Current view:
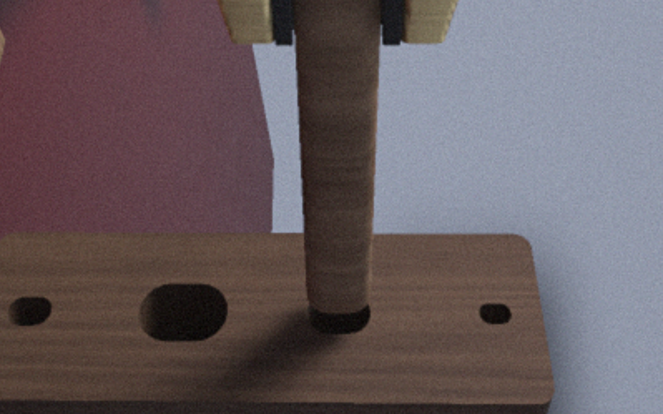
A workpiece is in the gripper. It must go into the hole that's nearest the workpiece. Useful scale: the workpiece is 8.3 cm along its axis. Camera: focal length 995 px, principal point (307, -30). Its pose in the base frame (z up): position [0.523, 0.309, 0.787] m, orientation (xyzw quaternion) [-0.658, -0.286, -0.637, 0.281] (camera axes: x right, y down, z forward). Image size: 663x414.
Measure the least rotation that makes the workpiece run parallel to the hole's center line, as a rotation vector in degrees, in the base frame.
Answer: [0, 0, 0]
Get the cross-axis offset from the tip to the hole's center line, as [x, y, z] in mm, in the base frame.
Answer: [0.0, -0.1, 0.0]
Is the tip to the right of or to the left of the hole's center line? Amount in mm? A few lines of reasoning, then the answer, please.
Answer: Tip at (338, 292), hole at (338, 312)
Gap along the axis ≈ 6.9 mm
Pushed straight in, it lands at (338, 312)
Its miss has a component of 0.0 px right
Scale that way ≈ 5.49 px/mm
Offset = 0.0 / 5.49 = 0.0 mm
Answer: 0.0 mm
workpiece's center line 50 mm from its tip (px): (337, 113)
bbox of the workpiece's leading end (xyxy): [306, 272, 370, 313]
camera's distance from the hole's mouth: 19.2 cm
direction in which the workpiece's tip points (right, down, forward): [0.02, 0.73, 0.68]
